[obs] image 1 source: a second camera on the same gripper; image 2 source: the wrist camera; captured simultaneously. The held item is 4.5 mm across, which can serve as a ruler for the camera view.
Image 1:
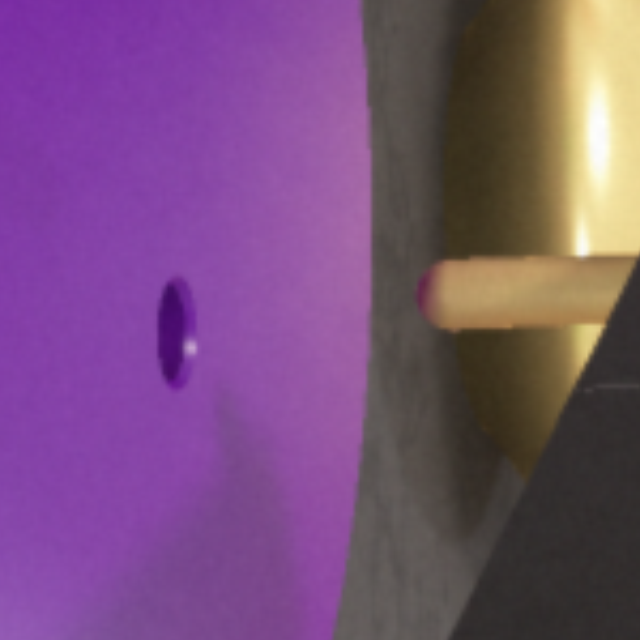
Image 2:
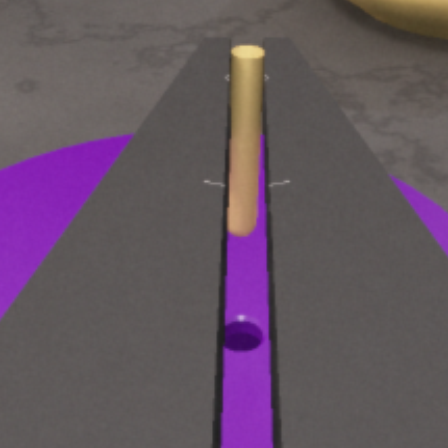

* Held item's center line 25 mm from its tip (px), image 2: (247, 72)
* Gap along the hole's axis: 15 mm
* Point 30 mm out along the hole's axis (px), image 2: (240, 153)
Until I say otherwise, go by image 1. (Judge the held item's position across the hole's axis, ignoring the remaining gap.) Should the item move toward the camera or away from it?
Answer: toward
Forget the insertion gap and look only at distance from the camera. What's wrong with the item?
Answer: Too far from the camera.
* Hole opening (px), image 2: (241, 333)
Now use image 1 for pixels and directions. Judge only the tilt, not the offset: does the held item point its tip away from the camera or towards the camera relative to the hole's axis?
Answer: Towards
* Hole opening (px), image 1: (177, 332)
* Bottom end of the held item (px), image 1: (417, 296)
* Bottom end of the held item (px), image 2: (240, 234)
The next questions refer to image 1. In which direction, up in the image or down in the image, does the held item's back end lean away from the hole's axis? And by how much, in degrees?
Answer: Down, 1°
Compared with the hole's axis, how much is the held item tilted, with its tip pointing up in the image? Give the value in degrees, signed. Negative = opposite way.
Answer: 1
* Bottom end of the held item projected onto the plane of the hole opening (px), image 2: (240, 317)
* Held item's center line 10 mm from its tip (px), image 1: (571, 290)
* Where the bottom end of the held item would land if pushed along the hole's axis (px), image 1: (191, 306)
